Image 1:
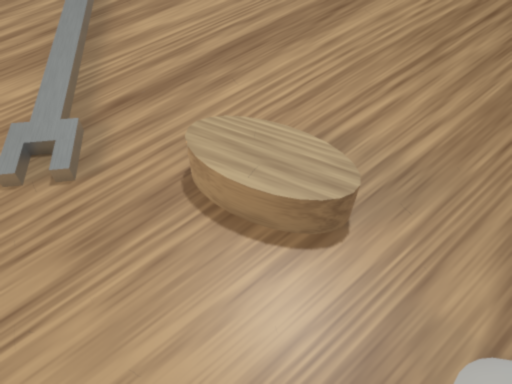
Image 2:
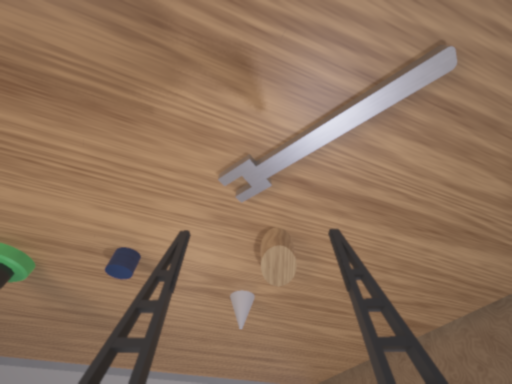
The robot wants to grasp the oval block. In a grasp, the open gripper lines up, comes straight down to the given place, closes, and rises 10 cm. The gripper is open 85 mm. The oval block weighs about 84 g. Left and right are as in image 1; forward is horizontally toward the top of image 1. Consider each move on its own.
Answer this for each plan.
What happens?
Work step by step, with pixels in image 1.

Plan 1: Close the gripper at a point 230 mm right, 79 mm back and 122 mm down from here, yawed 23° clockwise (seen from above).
Open fingertips: (296, 241) and (395, 167)
Their height above the table: 9 mm
Way in: clear.
The fingers overlap it by 23 mm from their tips.
They meet a corner or a slope.
That's too steep for friction to hold.
Answer: It slips out as the fingers close.

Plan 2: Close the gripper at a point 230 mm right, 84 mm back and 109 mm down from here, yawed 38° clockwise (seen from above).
Open fingertips: (287, 222) and (416, 171)
Their height above the table: 22 mm
Way in: clear.
The fingers overlap it by 11 mm from their tips.
They only catch its edge, so the first finger pushes it aside.
Answer: A finger catches its edge, and pushes it aside.

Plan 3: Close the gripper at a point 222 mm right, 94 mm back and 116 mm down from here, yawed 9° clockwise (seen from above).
Open fingertips: (300, 273) and (375, 171)
Their height above the table: 15 mm
Way in: clear.
The fingers overlap it by 18 mm from their tips.
They only catch its edge, so the first finger pushes it aside.
Answer: A finger catches its edge, and pushes it aside.
